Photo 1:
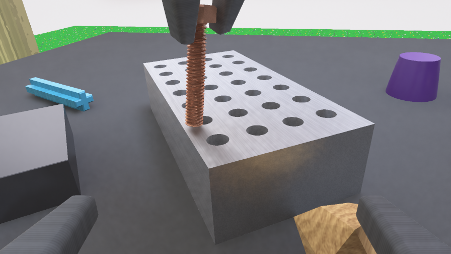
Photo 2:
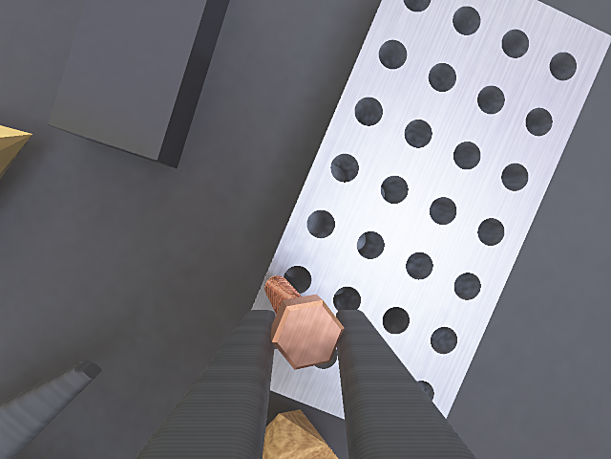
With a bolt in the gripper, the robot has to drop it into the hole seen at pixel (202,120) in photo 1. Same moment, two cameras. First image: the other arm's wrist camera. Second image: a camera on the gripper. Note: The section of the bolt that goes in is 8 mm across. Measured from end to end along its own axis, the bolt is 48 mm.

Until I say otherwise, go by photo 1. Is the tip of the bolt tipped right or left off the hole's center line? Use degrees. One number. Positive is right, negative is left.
-7
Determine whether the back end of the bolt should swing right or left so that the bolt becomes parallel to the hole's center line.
Left
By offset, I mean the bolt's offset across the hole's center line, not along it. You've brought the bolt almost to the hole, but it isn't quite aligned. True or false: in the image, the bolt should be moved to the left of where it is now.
False
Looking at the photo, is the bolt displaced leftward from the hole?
Yes
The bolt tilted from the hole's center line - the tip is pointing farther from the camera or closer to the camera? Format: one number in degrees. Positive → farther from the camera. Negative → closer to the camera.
-6
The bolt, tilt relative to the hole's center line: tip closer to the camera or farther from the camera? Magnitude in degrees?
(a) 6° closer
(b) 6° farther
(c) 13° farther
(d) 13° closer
a
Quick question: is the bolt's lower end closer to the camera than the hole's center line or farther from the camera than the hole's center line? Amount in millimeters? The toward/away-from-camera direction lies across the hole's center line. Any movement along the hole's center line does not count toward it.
6 mm closer
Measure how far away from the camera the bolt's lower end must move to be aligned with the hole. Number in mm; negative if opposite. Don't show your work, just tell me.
6
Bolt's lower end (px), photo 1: [194, 123]
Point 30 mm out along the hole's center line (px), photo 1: [196, 54]
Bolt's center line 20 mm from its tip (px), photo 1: [195, 78]
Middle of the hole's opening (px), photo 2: [297, 279]
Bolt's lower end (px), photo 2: [276, 287]
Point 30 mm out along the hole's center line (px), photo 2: [300, 301]
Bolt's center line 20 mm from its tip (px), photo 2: [286, 301]
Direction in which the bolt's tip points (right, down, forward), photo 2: [-0.21, -0.04, 0.98]
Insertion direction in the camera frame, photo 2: [-0.05, -0.04, 1.00]
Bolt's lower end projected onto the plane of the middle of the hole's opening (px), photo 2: [276, 286]
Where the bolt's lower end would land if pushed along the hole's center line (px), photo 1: [194, 126]
